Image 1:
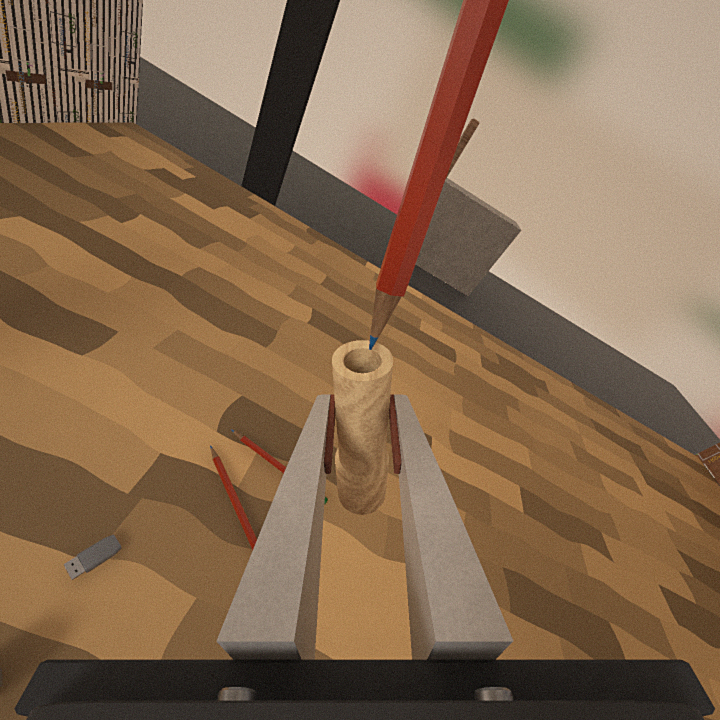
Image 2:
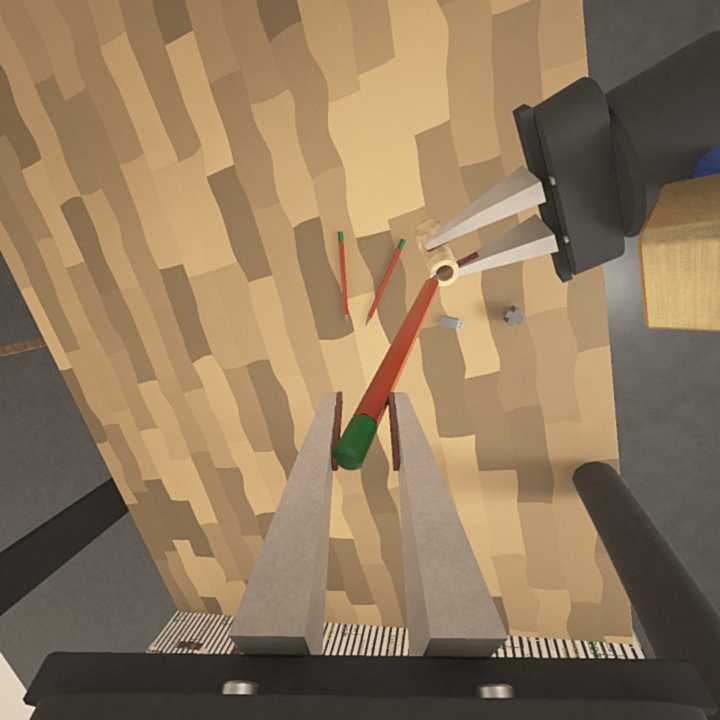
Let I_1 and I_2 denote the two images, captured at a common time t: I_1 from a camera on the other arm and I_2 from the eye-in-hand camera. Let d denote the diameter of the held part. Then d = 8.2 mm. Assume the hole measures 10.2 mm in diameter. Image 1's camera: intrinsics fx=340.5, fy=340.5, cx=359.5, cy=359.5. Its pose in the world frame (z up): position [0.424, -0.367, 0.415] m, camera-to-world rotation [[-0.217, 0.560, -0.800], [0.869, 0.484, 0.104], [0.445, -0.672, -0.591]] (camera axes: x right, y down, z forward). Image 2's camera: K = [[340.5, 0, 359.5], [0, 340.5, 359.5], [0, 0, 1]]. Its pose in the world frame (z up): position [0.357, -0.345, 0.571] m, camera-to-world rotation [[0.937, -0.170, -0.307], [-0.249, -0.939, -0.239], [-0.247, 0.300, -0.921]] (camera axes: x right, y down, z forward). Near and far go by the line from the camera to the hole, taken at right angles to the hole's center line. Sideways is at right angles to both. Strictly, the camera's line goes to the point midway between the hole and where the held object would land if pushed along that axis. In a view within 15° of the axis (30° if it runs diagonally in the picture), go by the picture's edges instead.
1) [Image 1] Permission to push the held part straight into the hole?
Not yet. Tilt the held part's tail end 15.4° to the left and 13.4° toward the viewer, pivoting on its leading end. Move the held part 0.2 cm to the left and 0.4 cm toward the viewer. Then push it straight in.
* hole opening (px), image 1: (362, 359)
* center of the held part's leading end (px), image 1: (370, 349)
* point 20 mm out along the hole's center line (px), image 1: (362, 293)
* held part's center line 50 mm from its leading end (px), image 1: (438, 142)
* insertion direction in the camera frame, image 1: [0.00, 0.75, 0.66]
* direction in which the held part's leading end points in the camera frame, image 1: [-0.27, 0.85, 0.46]
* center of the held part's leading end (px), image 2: (437, 274)
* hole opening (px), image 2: (444, 273)
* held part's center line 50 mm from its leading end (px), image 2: (420, 309)
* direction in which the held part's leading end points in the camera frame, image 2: [0.34, -0.52, 0.78]
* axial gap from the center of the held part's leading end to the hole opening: 0.0 cm
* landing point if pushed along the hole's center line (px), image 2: (437, 273)
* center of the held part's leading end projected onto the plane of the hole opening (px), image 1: (370, 350)

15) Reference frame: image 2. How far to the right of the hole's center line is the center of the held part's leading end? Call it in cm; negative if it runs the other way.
-0.4

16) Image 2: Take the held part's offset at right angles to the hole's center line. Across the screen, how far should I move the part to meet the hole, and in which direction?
4 mm to the right
